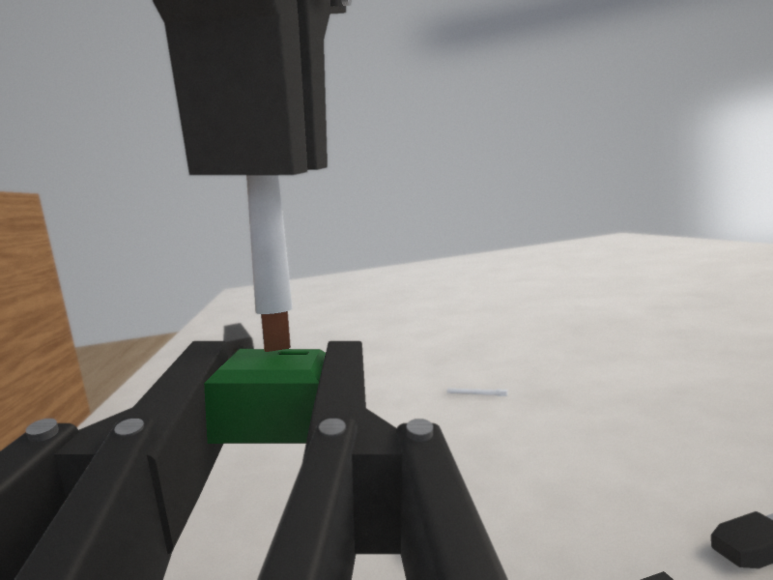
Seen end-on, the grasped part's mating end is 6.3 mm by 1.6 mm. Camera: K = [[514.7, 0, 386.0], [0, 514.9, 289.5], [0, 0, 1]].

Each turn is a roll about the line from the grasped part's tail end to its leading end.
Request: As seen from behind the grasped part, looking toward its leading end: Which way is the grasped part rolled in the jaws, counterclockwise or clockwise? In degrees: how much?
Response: Counterclockwise, 30°

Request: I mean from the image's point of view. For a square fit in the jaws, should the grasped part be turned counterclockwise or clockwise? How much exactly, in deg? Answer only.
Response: Clockwise, 30°

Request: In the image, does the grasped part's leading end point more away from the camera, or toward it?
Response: Away

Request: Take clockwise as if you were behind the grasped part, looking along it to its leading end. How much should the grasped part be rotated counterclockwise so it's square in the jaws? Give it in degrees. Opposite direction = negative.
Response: -30

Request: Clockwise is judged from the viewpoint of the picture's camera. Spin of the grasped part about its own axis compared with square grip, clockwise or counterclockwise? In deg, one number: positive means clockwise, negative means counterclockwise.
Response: -30
